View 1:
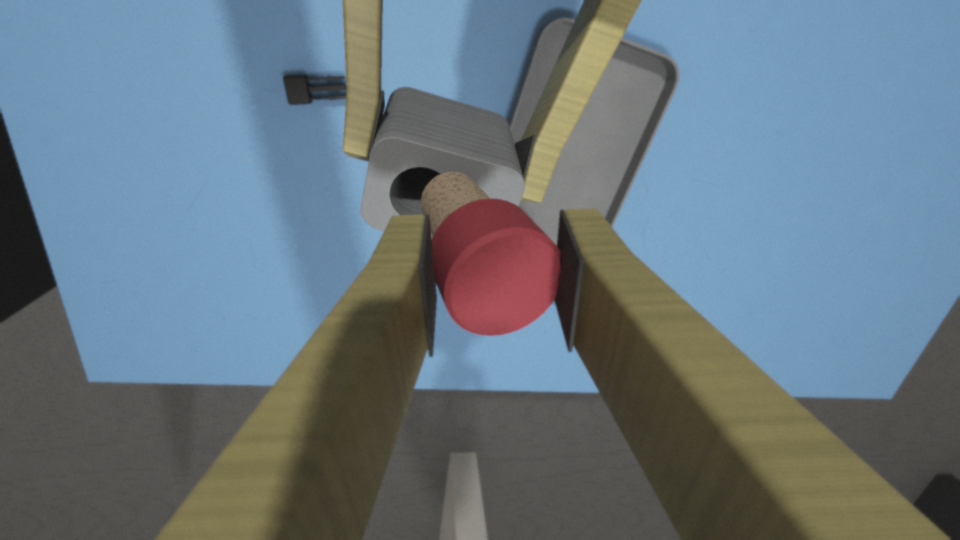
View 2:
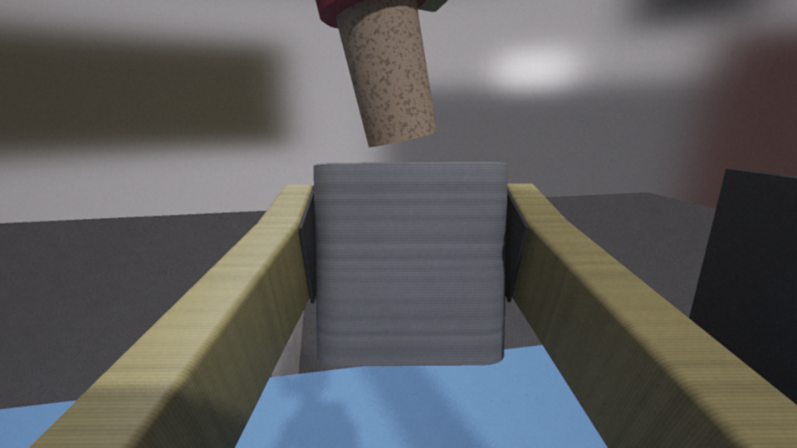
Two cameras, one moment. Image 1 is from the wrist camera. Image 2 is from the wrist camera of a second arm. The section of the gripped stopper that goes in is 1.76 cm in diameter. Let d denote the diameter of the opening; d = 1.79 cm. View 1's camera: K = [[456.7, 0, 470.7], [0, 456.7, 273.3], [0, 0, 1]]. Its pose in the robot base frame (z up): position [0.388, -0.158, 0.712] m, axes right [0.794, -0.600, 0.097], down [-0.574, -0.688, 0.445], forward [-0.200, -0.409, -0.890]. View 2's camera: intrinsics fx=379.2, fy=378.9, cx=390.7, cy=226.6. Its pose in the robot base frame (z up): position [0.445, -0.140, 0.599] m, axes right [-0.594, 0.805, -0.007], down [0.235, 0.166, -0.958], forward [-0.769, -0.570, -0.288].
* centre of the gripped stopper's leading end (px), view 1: (450, 201)
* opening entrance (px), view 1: (421, 196)
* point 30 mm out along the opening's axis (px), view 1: (414, 259)
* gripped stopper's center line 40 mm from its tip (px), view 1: (500, 277)
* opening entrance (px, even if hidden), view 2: (432, 167)
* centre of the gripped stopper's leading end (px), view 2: (402, 139)
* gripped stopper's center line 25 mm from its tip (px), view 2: (379, 26)
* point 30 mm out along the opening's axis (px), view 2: (432, 42)
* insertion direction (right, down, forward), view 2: [0.00, 1.00, 0.08]
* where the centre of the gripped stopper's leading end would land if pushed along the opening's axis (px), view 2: (402, 166)
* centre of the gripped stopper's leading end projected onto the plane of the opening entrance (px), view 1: (450, 190)

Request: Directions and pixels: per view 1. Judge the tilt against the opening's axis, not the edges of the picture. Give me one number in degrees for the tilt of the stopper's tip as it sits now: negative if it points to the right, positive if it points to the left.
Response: +14°

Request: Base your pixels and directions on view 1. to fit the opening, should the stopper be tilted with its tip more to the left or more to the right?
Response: right

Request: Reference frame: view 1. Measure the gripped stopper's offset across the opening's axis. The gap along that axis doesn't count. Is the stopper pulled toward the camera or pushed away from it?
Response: pulled

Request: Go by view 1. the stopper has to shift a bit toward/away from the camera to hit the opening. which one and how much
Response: away, 2.6 mm

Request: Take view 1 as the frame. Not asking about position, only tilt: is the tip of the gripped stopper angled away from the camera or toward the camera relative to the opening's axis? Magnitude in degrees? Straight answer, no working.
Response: away, 8 degrees

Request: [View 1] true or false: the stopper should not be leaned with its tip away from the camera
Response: true

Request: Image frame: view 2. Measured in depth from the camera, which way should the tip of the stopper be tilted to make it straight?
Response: Toward the camera

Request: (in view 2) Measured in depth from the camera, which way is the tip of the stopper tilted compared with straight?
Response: Away from the camera

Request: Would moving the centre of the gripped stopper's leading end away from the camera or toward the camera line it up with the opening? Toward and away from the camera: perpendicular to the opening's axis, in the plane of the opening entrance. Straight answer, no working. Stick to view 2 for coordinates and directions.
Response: away

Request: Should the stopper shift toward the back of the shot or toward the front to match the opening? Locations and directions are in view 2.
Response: Toward the back
